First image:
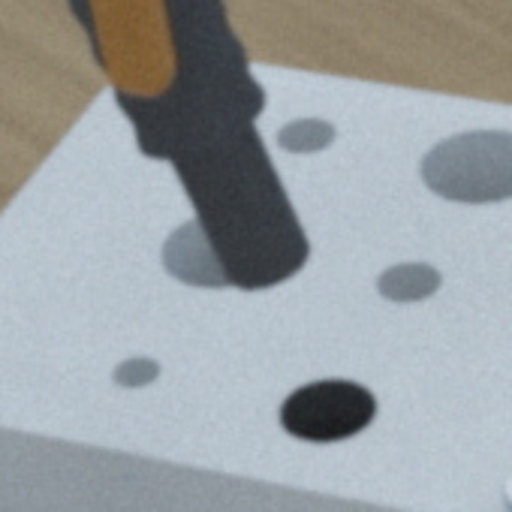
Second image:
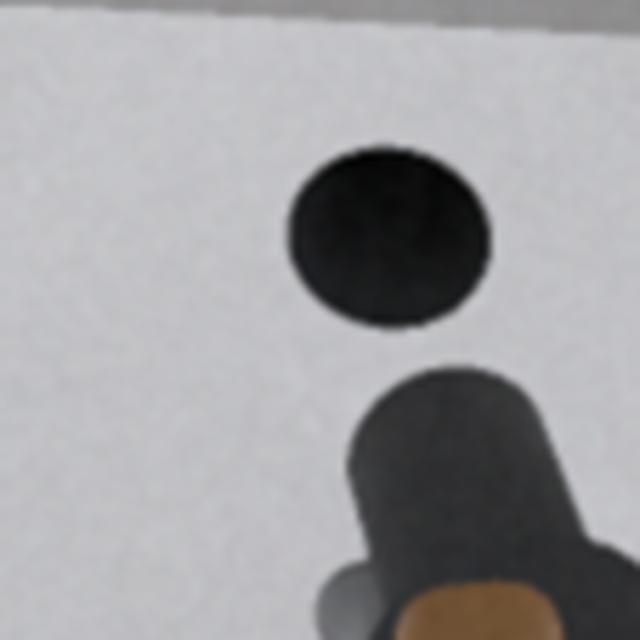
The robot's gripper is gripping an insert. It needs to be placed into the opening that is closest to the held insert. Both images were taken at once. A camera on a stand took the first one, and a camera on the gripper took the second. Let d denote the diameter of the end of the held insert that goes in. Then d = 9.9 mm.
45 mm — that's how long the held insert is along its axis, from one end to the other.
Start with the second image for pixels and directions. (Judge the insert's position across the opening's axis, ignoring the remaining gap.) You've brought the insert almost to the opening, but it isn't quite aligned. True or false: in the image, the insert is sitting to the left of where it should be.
False

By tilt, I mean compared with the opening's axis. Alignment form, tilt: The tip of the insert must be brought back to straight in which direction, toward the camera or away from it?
The tip must be brought back 3.7° toward the camera.

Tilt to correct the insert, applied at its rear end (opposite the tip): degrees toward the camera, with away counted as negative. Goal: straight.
-3.7°

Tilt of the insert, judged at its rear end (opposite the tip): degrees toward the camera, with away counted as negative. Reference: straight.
3.7°

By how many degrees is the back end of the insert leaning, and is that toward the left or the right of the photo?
15.0°, toward the right.
